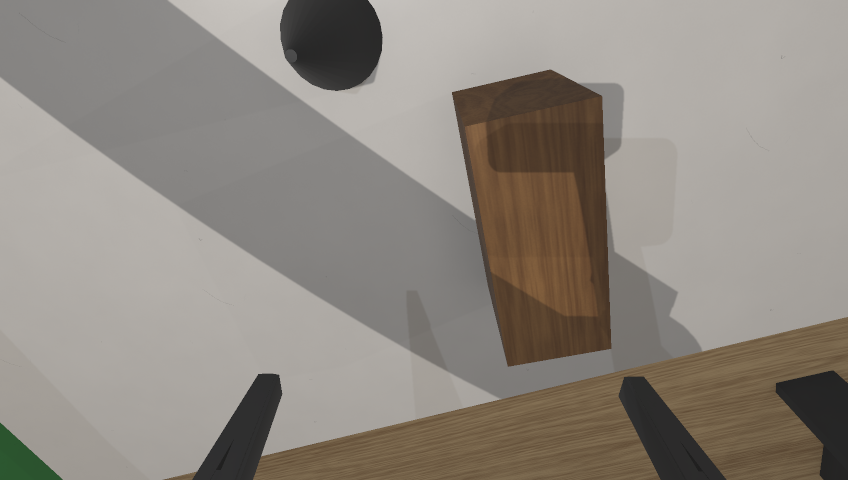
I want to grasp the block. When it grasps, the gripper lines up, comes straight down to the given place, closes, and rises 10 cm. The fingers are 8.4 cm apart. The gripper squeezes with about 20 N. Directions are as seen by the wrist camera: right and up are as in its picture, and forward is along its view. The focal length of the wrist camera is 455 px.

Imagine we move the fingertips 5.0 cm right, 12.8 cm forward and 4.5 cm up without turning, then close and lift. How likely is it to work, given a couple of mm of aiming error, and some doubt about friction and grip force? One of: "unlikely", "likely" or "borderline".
likely

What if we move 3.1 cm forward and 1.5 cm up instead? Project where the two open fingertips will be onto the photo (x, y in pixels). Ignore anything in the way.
(311, 304) and (578, 307)

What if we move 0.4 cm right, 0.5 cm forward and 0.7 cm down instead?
(303, 406) and (629, 408)

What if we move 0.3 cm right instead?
(293, 383) and (633, 386)

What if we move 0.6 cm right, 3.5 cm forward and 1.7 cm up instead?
(333, 297) and (592, 300)

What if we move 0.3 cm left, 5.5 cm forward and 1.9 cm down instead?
(320, 387) and (548, 389)

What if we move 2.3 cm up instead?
(282, 290) and (622, 294)

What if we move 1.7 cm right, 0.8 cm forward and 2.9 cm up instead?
(356, 264) and (673, 268)
